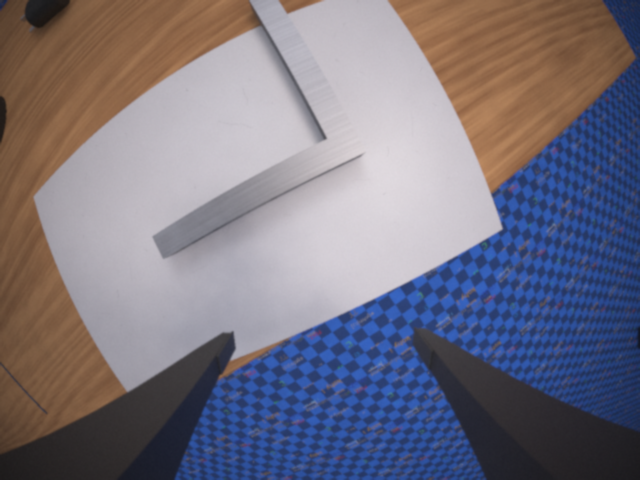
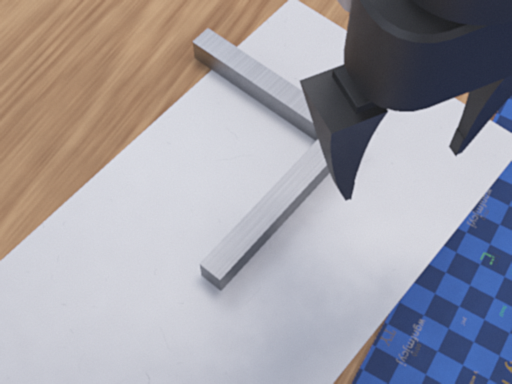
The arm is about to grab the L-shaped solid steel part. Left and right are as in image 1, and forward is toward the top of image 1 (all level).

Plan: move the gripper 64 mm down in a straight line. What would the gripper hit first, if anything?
Nothing
